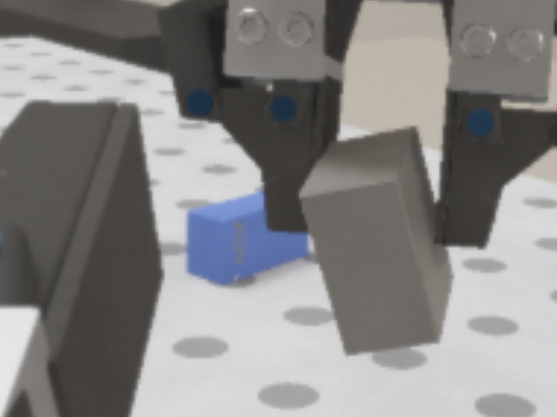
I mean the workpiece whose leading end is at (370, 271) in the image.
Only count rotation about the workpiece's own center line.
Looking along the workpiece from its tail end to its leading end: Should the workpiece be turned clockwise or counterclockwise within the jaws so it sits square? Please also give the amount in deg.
counterclockwise, 15.5 degrees
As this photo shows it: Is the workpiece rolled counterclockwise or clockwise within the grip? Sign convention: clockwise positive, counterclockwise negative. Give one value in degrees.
-15.5
